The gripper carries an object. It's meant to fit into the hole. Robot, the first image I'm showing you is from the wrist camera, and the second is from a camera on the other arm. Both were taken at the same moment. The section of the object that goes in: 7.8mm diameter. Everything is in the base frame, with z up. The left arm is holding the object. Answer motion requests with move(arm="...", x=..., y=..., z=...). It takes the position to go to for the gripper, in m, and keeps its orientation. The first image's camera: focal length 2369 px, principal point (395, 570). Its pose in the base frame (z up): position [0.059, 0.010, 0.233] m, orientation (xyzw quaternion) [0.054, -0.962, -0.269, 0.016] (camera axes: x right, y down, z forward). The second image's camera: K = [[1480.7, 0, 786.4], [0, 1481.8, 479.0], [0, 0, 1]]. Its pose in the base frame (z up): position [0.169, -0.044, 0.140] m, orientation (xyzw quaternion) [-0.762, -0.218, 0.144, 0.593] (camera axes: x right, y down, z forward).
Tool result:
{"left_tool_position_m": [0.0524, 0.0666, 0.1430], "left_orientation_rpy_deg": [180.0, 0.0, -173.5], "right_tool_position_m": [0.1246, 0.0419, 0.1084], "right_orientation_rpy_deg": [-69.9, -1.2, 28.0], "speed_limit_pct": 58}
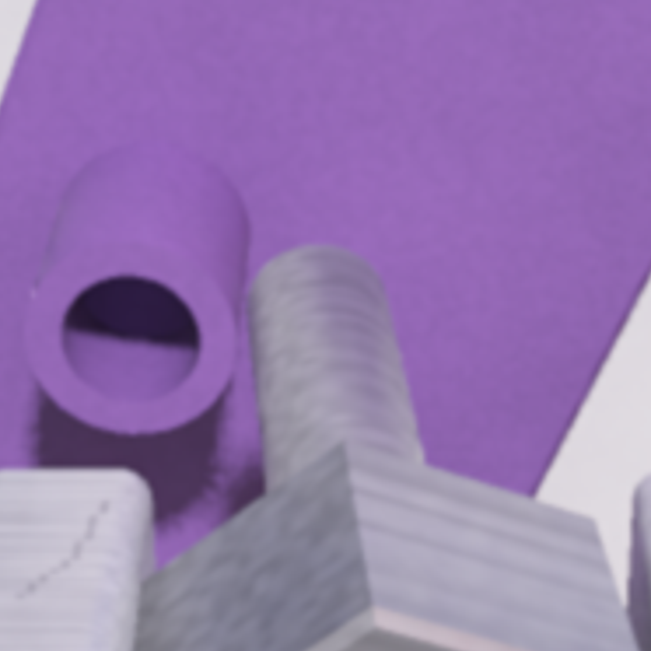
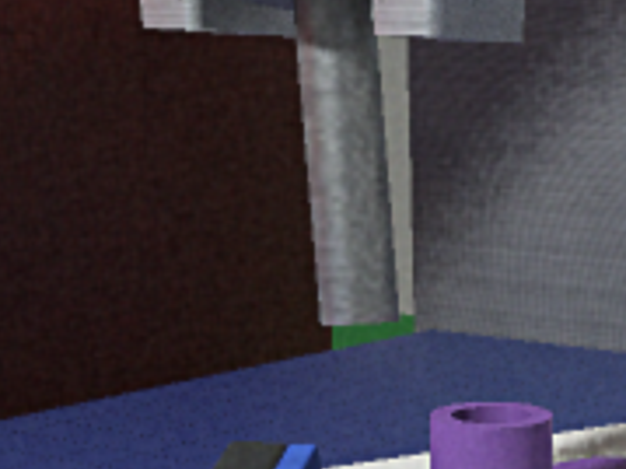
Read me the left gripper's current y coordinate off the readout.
0.0666 m
